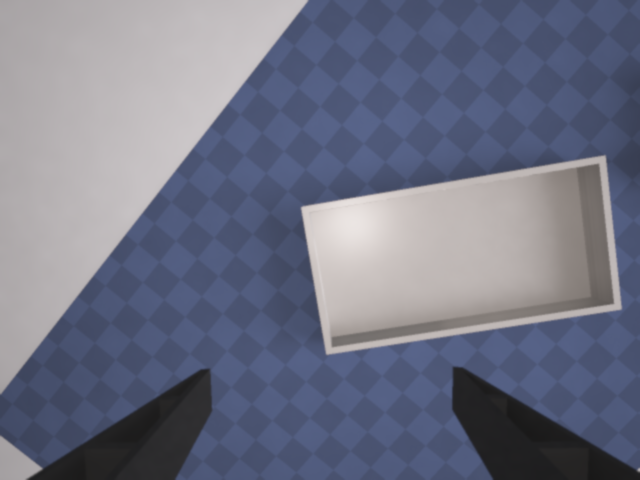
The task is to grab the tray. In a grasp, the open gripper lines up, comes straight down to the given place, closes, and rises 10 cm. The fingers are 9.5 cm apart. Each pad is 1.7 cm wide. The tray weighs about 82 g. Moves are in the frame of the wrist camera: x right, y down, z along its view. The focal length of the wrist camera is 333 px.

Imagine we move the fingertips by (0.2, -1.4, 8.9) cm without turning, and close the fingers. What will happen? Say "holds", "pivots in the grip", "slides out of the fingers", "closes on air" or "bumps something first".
holds

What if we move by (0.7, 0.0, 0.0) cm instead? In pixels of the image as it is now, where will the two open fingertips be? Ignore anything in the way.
(229, 389) and (470, 388)

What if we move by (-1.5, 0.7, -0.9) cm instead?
(163, 418) and (421, 417)
